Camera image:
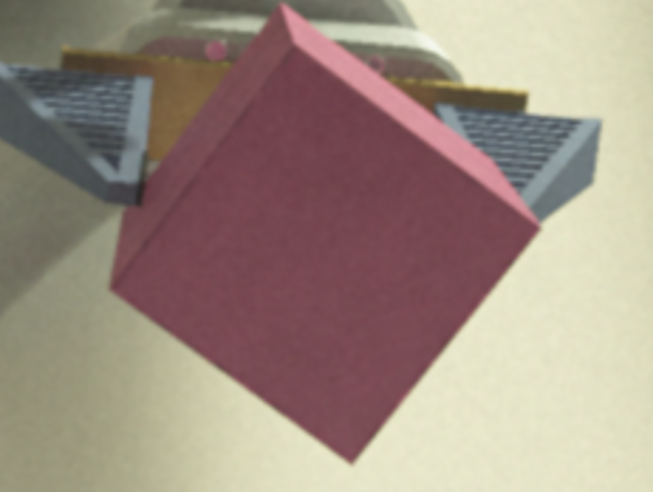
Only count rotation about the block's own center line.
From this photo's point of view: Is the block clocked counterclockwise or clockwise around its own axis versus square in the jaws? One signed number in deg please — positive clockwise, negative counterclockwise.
31
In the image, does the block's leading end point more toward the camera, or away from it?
Toward
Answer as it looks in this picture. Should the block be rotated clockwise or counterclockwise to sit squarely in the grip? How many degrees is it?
Counterclockwise, 31 degrees
